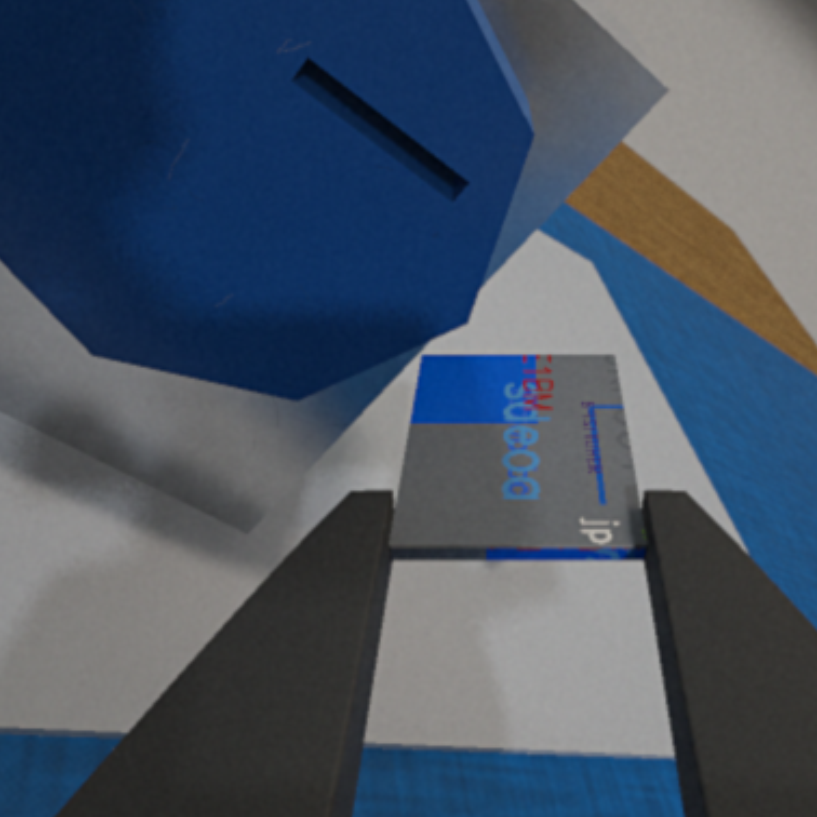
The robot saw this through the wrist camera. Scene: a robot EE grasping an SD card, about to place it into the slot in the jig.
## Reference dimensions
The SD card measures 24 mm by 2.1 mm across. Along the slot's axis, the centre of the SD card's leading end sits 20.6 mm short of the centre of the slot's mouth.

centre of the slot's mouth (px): [384, 133]
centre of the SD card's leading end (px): [518, 360]
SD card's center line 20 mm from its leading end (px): [518, 467]
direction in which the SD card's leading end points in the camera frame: [0.00, -0.55, 0.83]
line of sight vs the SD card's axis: 34 deg
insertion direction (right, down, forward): [-0.05, -0.56, 0.83]
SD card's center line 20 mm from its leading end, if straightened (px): [527, 468]
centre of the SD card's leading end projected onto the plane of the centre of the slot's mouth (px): [511, 279]
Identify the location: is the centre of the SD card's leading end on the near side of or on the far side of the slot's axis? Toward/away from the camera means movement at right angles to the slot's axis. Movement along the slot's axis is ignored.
far side
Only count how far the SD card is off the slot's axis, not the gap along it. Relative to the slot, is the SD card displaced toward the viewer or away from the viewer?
Away from the viewer
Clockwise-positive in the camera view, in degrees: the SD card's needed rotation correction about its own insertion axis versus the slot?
41°
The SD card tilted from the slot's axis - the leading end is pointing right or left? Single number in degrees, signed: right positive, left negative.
3
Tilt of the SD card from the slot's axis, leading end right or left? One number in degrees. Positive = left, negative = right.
-3
